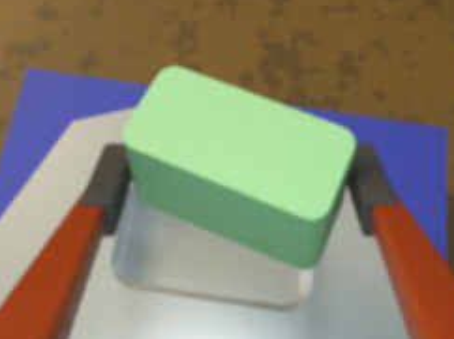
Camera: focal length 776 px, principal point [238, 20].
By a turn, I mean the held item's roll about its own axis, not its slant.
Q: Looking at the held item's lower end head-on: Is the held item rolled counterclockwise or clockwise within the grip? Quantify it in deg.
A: counterclockwise, 24 deg

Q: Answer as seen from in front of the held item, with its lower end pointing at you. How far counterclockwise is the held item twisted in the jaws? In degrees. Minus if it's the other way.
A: +24
